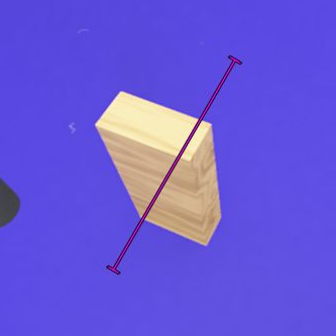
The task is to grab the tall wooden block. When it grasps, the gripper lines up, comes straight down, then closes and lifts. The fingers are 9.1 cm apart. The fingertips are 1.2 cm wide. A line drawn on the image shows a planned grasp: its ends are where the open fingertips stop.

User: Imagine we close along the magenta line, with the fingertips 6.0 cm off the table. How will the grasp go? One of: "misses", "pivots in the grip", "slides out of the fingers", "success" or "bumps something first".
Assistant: success
